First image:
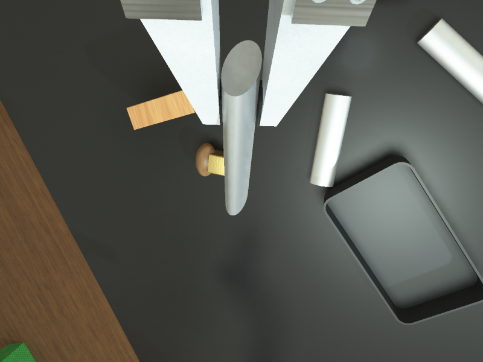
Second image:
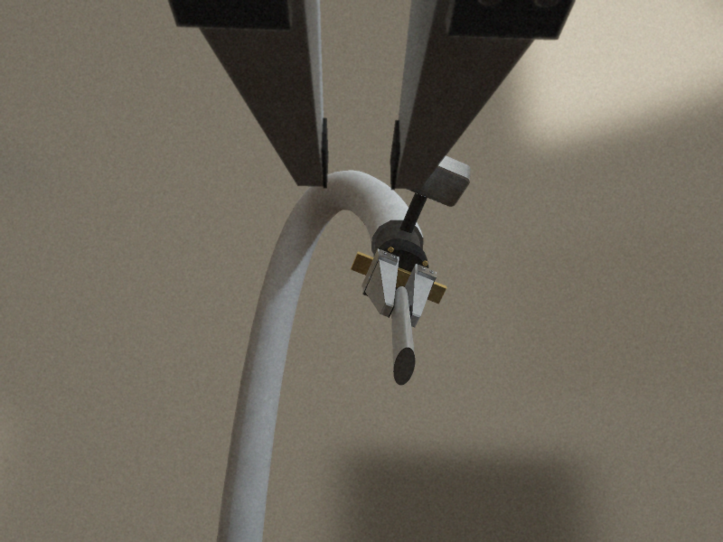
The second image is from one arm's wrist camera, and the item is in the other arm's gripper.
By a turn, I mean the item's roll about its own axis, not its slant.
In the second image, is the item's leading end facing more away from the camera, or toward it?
Toward

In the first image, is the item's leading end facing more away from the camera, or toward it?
Away

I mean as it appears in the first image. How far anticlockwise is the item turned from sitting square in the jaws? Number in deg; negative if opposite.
-13
